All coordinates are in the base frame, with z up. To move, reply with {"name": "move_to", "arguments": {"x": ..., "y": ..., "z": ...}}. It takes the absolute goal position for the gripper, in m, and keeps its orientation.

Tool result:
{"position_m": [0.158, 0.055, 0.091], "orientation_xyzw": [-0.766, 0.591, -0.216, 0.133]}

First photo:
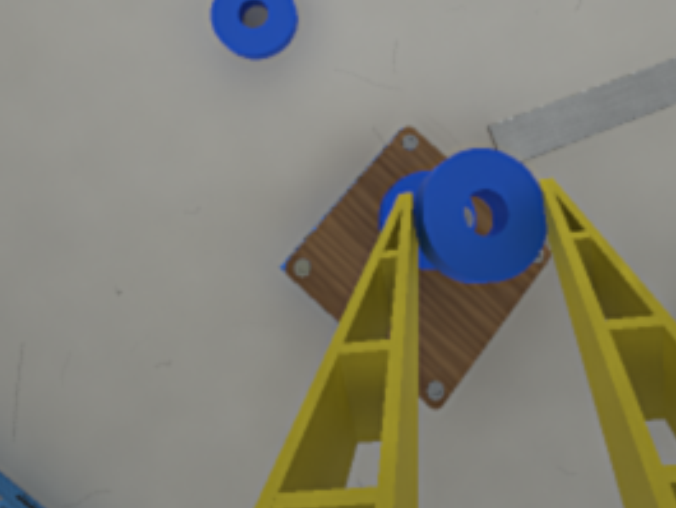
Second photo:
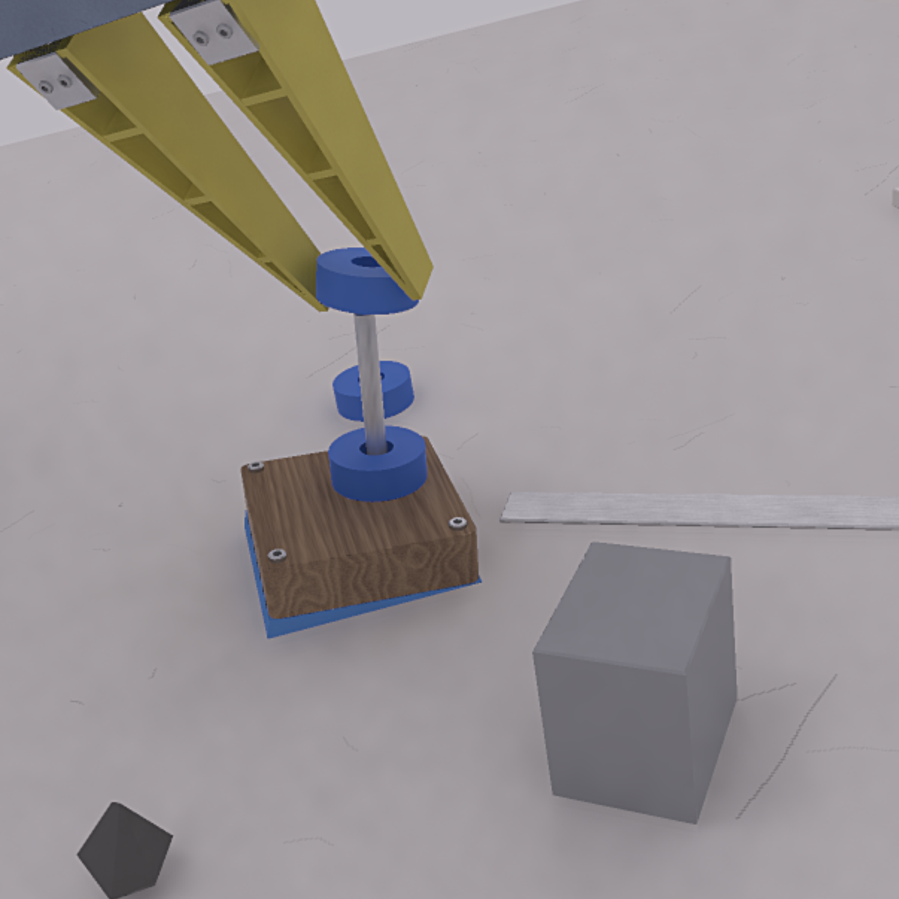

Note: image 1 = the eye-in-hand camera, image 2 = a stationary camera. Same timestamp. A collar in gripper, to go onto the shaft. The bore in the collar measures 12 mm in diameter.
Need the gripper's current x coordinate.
0.158
